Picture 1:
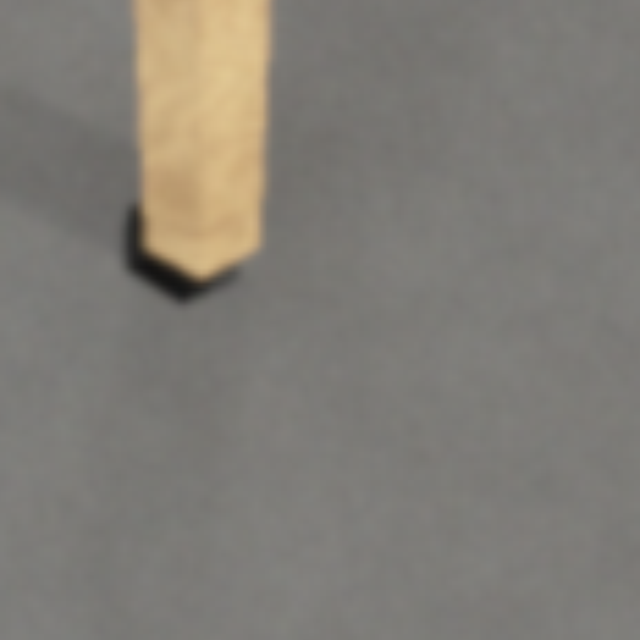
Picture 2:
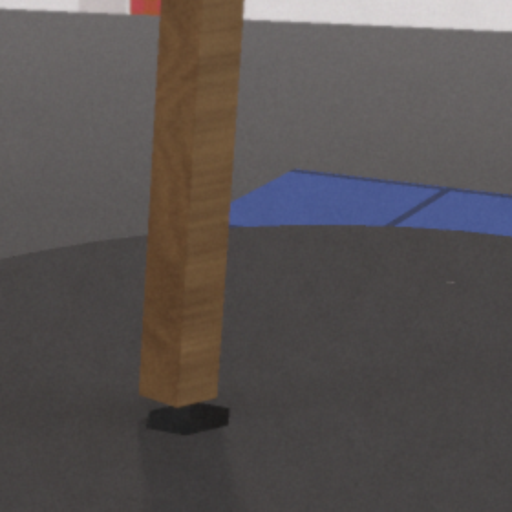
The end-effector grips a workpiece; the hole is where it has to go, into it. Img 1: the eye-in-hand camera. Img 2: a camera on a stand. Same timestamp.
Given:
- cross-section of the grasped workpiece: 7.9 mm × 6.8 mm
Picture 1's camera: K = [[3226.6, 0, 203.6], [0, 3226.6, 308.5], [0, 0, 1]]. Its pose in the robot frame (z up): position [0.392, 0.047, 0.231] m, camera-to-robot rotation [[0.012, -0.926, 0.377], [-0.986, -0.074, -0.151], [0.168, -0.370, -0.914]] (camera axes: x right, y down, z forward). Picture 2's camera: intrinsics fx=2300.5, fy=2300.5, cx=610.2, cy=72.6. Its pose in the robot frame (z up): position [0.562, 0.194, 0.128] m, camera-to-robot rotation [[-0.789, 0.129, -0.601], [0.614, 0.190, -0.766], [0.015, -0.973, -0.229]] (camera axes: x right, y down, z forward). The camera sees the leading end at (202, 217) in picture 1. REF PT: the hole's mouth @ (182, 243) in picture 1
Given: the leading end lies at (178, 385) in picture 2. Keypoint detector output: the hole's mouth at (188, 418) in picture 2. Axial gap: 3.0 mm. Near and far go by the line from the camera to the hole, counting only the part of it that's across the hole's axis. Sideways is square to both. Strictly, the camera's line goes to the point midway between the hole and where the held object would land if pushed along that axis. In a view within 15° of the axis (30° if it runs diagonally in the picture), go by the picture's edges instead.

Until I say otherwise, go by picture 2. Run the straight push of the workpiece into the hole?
No. Tilt the workpiece's upper end 5 degrees left and 8 degrees farther from the camera, pivoting on its leading end. Move the workpiece 0.8 mm right. Then guide it straight in.
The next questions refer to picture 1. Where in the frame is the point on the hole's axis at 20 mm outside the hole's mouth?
(240, 105)
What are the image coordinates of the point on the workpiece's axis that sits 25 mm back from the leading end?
(202, 32)
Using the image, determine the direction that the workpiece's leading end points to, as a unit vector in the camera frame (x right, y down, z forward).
[0.00, 0.37, 0.93]
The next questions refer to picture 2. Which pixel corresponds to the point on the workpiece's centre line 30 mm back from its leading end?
(198, 74)
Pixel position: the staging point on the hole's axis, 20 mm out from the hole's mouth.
(182, 204)
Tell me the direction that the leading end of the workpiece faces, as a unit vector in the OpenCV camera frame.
[-0.12, 0.93, 0.35]
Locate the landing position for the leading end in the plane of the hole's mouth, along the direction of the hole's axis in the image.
(179, 416)
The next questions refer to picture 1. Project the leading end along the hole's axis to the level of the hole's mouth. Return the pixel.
(194, 237)
